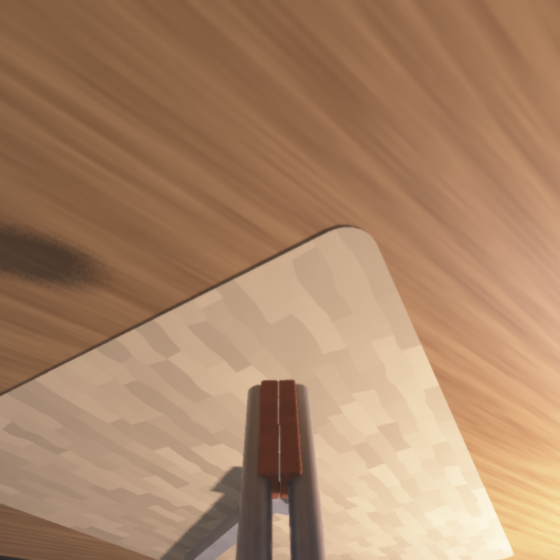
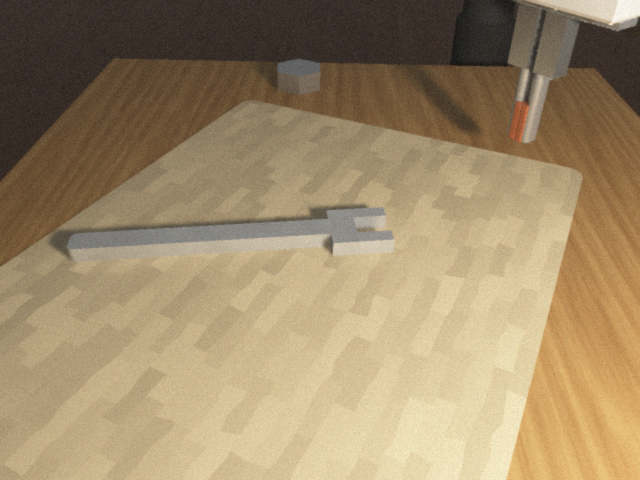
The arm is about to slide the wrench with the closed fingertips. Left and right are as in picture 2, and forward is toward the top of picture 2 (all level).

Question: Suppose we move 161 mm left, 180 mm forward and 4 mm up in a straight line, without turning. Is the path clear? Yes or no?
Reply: Yes
